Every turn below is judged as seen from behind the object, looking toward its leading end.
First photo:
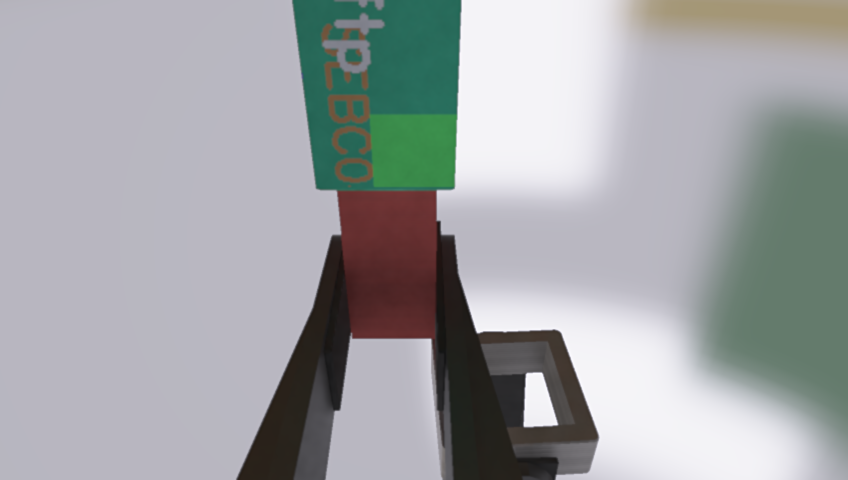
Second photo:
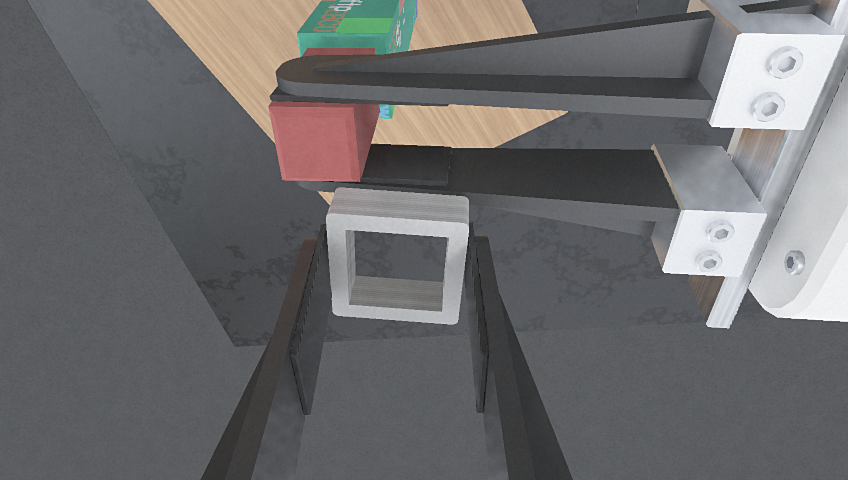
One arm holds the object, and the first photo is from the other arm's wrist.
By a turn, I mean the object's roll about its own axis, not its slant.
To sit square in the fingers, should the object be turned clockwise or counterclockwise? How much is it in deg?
Counterclockwise, 3.5°
